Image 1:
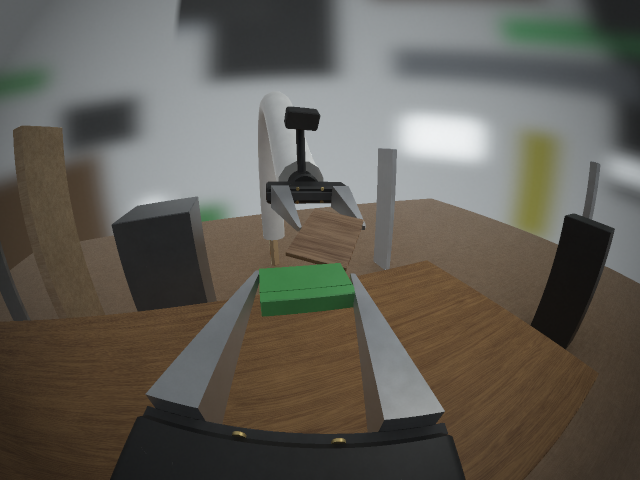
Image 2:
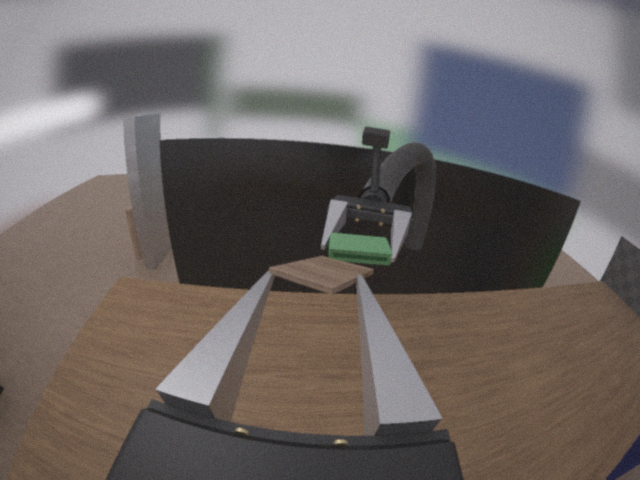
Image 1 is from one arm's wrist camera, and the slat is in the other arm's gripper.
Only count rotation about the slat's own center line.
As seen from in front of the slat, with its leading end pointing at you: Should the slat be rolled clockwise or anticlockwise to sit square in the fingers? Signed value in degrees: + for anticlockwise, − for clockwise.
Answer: -4.6
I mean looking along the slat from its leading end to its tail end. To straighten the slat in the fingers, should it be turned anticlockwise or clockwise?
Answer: clockwise
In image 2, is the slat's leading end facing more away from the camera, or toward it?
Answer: away
